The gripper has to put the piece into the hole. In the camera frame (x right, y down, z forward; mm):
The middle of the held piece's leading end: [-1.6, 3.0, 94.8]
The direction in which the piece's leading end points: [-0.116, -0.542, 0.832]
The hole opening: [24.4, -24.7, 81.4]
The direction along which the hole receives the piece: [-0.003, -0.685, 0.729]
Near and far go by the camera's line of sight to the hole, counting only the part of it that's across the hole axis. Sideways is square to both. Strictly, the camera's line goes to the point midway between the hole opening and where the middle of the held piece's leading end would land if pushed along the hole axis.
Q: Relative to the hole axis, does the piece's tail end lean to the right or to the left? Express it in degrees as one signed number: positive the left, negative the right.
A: -8
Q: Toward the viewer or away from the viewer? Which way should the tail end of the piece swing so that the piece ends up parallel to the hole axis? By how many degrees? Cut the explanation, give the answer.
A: away, 8 degrees
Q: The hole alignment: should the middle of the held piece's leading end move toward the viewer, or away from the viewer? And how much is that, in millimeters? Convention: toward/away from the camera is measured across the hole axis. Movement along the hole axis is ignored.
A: toward, 23.0 mm
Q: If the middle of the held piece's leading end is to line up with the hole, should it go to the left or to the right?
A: right
